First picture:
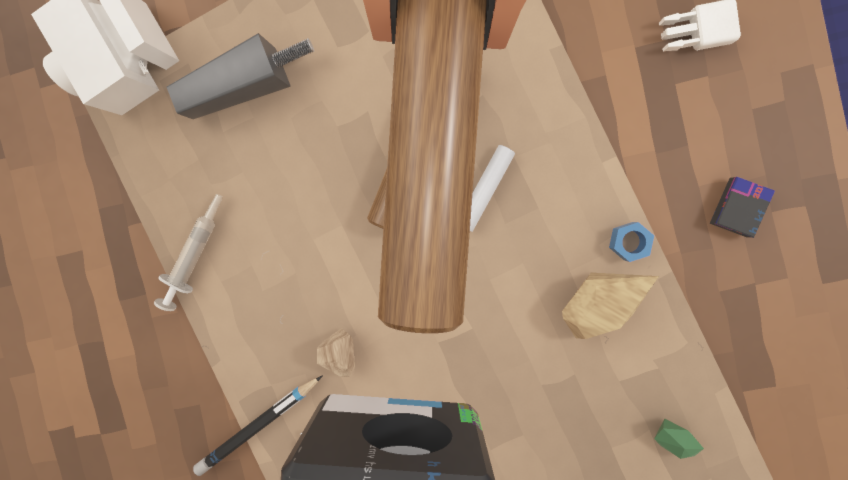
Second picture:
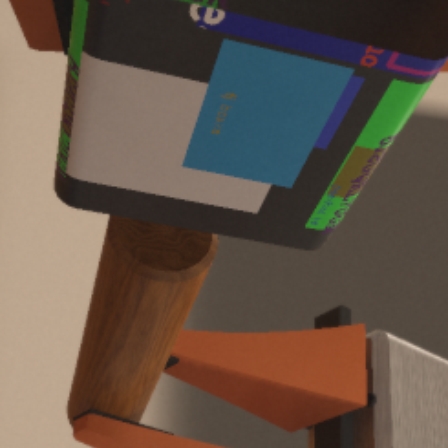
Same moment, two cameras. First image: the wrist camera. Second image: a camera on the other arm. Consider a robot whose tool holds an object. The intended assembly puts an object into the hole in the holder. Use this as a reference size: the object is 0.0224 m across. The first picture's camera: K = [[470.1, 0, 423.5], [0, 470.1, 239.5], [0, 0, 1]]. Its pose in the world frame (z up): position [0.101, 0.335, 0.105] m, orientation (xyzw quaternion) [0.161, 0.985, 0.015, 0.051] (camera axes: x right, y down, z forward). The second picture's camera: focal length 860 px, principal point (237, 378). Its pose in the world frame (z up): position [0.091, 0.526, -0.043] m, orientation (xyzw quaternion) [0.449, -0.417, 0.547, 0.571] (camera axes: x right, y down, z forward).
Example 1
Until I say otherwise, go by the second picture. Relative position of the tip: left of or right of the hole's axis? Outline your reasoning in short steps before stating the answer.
Tip at (165, 229), hole at (208, 136)
Gap along the axis ≈ 27.9 mm
Pushed straight in, it lands at (195, 140)
Its miss has a component of 11.0 px left
Scale that way ≈ 5.95 px/mm
Offset = 11.0 / 5.95 = 1.8 mm
Final answer: Left
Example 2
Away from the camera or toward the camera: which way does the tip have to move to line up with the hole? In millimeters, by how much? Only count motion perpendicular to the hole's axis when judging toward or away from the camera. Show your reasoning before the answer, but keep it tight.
The second picture: tip at (165, 229), hole at (208, 136)
The first picture: tip at (420, 324), hole at (407, 431)
Let g be the gap along the axis, d the offset away from the second picture's camera, and s the offset to the right in the second picture
s ≈ -1.8 mm
In the second picture it looks 19.6 mm out along the axis: 0.65 g - 0.76 d - 0.01 s = 19.6
In the first picture it looks 1.4 mm across the axis (right is positive): -0.98 d + 0.19 s = 1.4
Solving: g = 28.0 mm, d = -1.8 mm
Final answer: 1.8 mm away
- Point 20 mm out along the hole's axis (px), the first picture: (412, 356)
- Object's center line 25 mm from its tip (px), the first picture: (426, 228)
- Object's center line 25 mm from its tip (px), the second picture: (144, 289)
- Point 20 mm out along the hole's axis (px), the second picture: (184, 202)
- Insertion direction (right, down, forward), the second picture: [0.26, -0.38, -0.89]
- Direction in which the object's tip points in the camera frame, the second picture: [0.26, -0.38, -0.89]
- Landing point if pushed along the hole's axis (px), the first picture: (412, 428)
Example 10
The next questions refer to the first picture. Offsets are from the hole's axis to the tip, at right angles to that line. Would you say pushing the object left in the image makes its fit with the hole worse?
No
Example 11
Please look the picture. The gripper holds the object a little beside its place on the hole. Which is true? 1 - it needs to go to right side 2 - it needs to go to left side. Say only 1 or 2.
2
